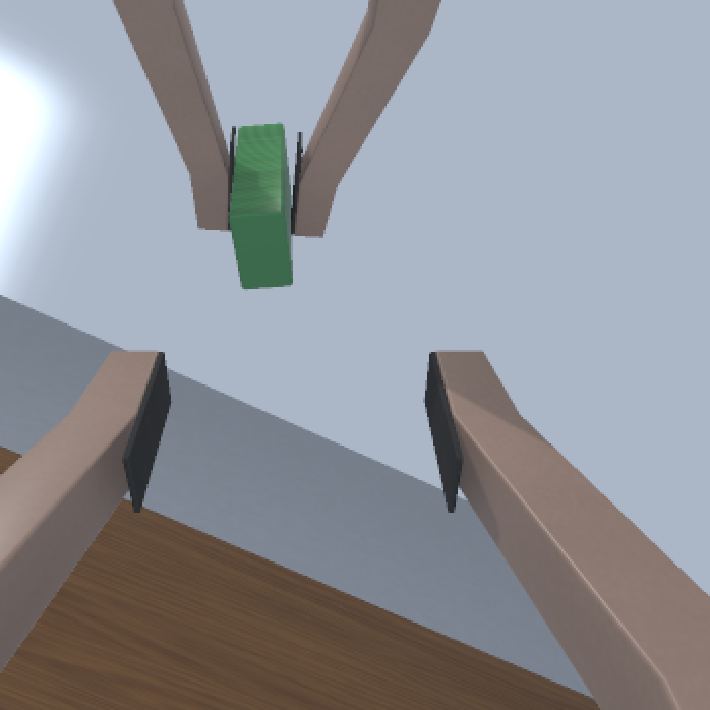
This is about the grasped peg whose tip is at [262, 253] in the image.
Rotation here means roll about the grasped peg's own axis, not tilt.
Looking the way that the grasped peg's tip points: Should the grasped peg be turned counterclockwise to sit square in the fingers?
yes
